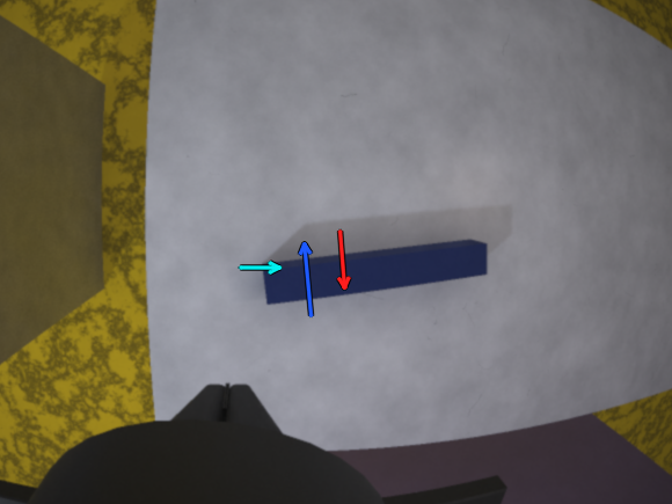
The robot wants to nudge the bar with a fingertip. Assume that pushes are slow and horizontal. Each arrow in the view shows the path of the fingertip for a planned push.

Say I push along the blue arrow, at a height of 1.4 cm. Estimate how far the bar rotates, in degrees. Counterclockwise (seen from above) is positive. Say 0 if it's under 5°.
-25

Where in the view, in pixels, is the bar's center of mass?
(380, 269)

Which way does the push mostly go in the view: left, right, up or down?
up

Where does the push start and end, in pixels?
From (311, 315) to (304, 243)
